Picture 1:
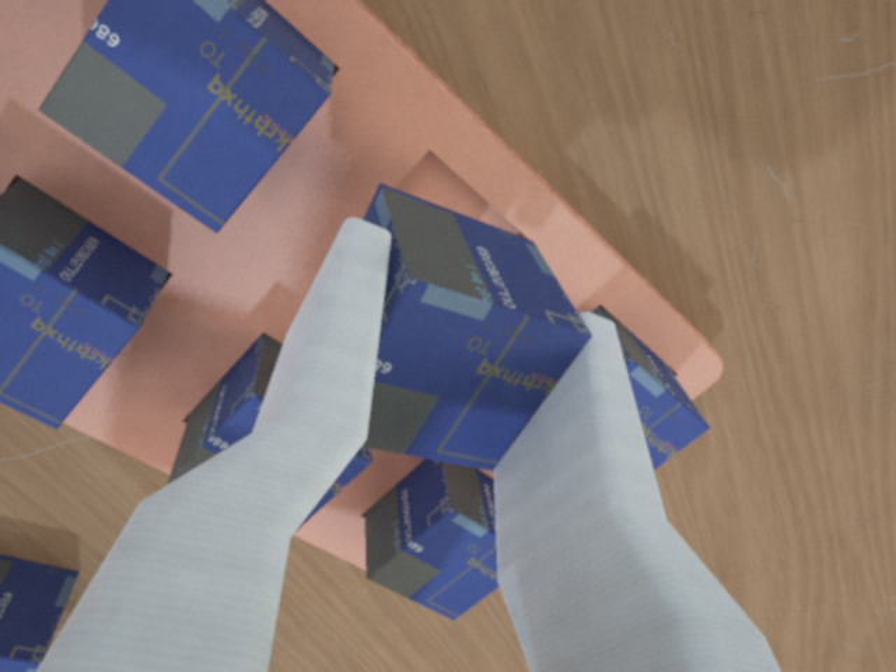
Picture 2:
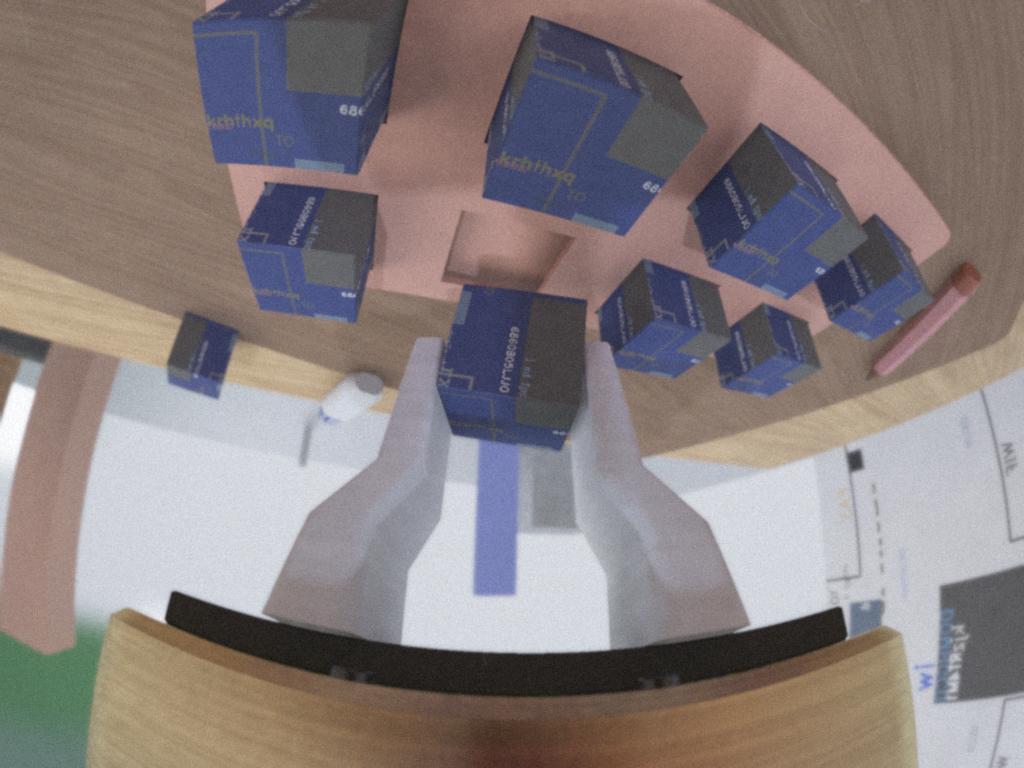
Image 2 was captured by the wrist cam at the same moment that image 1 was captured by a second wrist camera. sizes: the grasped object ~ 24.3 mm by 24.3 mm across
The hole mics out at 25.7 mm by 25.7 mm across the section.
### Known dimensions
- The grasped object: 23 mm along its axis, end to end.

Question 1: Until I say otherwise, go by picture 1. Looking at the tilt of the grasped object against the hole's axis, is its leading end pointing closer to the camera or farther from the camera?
Closer
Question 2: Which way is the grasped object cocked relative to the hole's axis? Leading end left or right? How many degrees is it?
Left, 4°
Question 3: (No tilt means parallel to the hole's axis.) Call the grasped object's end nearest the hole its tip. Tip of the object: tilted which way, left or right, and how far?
4° to the left
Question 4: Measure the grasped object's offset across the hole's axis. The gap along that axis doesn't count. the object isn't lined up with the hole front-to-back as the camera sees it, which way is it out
forward, toward the camera
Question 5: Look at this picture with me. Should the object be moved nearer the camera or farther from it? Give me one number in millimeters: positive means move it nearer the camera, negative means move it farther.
-4.4 mm
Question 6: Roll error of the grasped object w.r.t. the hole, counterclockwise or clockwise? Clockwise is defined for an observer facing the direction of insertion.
Counterclockwise
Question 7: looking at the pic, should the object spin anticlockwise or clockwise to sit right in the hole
clockwise
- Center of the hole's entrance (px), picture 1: (433, 255)
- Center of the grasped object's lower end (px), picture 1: (421, 282)
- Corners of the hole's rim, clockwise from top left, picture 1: (429, 149), (538, 247), (436, 344), (325, 263)
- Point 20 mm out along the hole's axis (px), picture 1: (447, 314)
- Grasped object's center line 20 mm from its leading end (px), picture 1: (452, 372)
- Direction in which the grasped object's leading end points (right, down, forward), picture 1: [-0.21, -0.61, 0.76]
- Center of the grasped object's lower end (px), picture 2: (523, 325)
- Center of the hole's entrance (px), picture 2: (503, 260)
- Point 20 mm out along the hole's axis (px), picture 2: (500, 332)
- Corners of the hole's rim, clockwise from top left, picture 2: (461, 209), (576, 237), (535, 300), (440, 281)
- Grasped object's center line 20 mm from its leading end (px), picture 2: (508, 409)
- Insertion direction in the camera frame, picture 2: [0.02, -0.91, 0.41]
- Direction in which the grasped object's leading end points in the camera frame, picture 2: [0.15, -0.88, 0.45]
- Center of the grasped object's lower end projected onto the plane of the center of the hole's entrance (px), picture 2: (523, 265)
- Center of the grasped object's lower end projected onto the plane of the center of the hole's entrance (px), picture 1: (412, 235)
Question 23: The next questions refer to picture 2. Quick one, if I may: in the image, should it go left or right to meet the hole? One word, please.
left
